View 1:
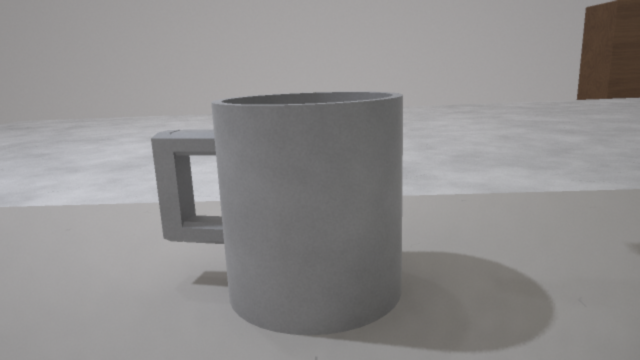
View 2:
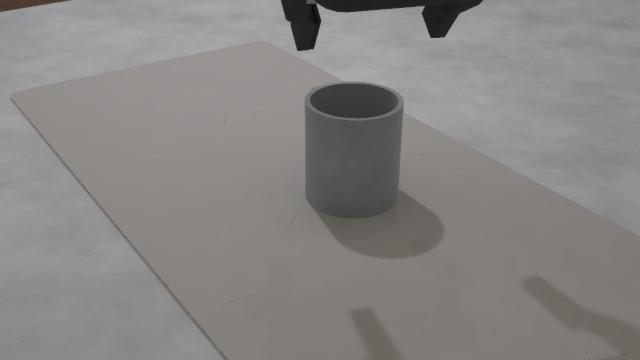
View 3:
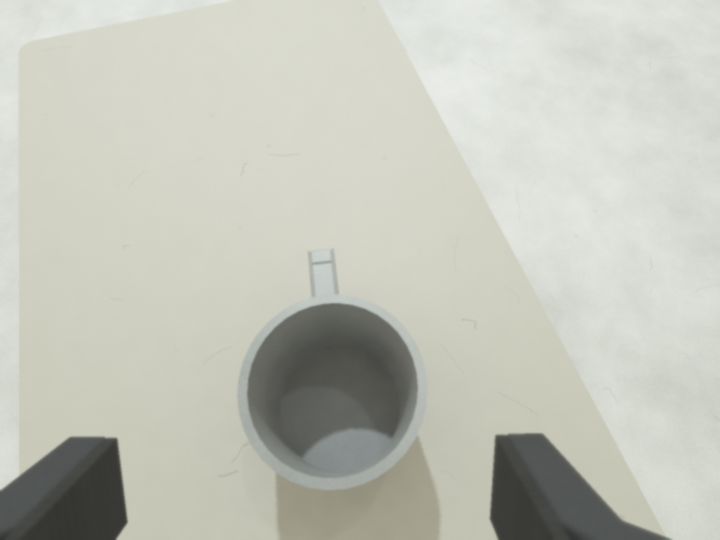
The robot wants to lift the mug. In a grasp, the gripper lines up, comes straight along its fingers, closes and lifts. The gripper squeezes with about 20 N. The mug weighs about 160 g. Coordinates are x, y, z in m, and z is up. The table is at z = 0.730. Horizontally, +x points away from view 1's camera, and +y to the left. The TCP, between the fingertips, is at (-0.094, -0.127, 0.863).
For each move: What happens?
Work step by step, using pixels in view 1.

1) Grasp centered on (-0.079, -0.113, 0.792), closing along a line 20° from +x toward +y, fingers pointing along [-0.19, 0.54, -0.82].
Open fingertips: (310, 121) and (390, 145)
Their height above the table: 0.062 m
Way in: clear.
The fingers overlap it by 0.023 m from their tips.
Width at the pads: 0.066 m
Once gripped, the pads press on it about 10° from head-on.
Weight: about 160 g
Center of mass: (296, 209)
The pads can hold that.
Answer: It's held firmly, and lifts cleanly.
